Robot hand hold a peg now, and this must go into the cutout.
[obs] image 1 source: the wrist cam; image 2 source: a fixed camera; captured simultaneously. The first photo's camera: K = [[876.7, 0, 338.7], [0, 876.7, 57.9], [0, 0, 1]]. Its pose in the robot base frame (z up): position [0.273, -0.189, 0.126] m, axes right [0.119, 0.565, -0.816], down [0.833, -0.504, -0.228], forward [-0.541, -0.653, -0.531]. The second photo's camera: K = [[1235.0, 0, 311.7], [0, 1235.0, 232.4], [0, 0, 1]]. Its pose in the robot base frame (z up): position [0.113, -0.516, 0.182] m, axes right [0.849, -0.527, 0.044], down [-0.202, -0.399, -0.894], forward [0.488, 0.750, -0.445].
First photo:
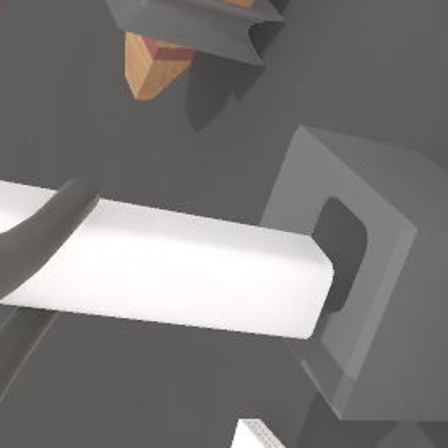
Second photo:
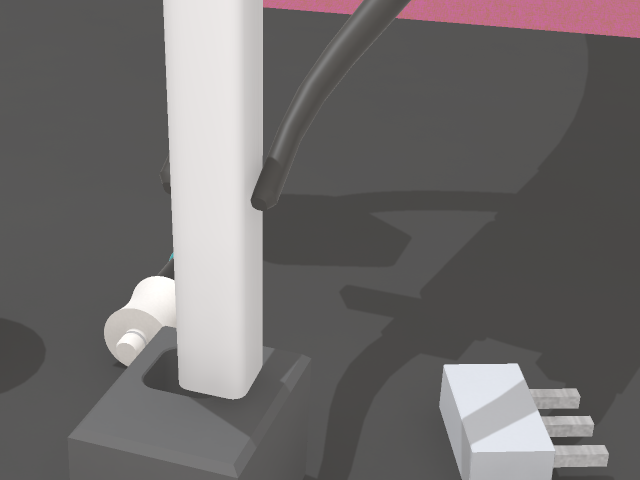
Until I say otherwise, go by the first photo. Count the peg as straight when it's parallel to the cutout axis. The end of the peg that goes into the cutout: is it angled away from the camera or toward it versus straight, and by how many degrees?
Toward the camera, 4°
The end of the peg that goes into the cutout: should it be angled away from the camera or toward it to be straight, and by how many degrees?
Away from the camera, 4°
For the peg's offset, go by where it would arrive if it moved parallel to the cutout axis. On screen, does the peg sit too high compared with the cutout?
No
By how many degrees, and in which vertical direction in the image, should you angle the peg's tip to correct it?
2° up
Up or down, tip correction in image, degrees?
Up 2°
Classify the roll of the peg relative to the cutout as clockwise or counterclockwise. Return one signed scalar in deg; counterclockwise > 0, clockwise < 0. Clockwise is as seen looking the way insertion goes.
1
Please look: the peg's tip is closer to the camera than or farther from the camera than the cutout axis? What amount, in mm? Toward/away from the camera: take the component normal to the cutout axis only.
Farther, 4.2 mm
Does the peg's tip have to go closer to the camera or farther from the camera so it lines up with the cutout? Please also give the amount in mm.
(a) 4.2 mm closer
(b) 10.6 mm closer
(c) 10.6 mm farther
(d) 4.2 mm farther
a
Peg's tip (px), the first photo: [306, 286]
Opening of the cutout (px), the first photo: [331, 253]
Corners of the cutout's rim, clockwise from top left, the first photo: [327, 190], [372, 233], [336, 321], [295, 271]
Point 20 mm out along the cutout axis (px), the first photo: [235, 240]
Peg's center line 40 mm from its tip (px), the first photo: [93, 254]
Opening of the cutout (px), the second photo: [190, 371]
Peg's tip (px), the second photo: [220, 373]
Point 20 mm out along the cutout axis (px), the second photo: [190, 291]
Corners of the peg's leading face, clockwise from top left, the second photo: [200, 346], [266, 360], [242, 401], [174, 387]
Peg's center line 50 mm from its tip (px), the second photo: [217, 167]
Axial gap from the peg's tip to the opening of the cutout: 1.9 mm
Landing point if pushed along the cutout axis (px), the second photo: [220, 380]
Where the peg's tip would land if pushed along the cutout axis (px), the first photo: [315, 287]
